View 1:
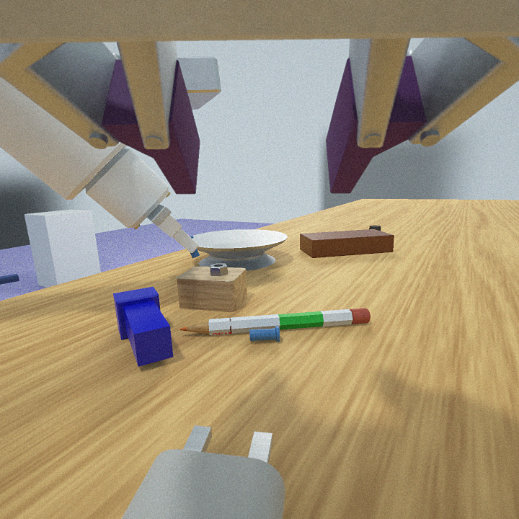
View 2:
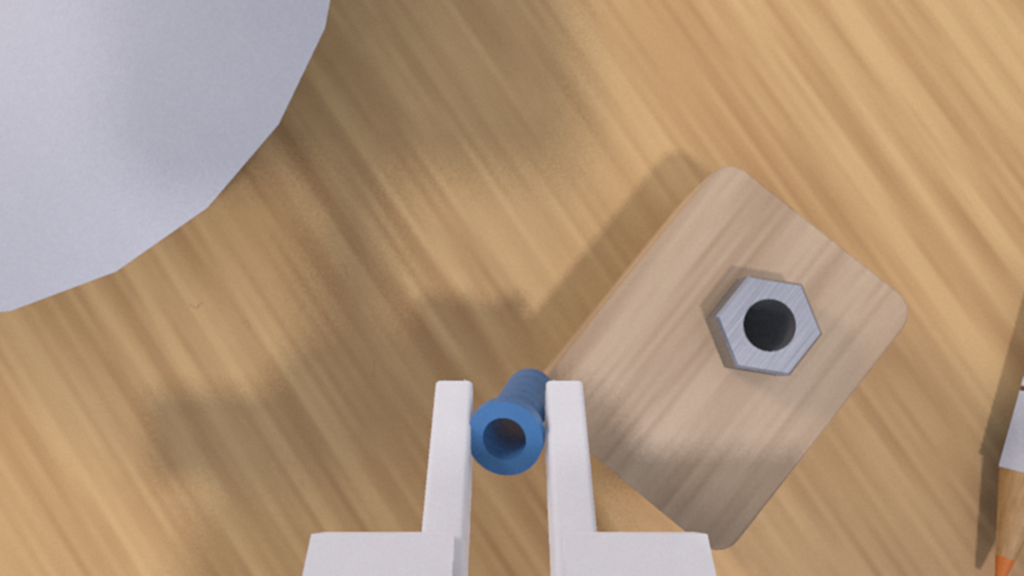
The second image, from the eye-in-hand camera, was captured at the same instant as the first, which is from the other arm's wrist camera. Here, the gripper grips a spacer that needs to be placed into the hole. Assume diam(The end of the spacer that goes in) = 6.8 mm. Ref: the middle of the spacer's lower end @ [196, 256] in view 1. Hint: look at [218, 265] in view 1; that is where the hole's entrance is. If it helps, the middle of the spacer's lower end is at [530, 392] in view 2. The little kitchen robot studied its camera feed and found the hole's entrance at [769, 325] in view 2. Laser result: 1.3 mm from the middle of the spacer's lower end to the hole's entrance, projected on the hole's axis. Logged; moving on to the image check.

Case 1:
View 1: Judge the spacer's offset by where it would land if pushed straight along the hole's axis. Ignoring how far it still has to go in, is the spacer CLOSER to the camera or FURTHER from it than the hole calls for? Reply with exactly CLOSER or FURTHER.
FURTHER
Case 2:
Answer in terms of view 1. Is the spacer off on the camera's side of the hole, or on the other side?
the other side
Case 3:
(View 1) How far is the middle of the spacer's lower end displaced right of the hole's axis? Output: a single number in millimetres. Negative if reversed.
-18
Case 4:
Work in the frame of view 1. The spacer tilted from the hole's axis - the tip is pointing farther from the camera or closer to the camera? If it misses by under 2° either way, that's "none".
closer
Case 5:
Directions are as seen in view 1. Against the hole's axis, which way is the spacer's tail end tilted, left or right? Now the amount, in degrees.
left, 19°
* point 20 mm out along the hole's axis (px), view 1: [216, 240]
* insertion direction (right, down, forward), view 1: [0.03, 0.97, 0.24]
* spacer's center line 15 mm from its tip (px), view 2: [509, 430]
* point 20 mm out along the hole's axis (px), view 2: [819, 317]
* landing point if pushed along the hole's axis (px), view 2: [530, 391]
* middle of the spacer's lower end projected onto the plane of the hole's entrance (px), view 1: [196, 258]
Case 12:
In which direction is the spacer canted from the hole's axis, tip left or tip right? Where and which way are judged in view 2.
right
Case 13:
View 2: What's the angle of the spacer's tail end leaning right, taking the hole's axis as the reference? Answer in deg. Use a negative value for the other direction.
-11
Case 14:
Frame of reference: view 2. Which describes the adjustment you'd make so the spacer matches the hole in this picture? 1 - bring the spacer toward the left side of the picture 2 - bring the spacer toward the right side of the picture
2
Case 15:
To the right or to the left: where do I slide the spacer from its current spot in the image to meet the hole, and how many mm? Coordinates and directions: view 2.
To the right, 34 mm
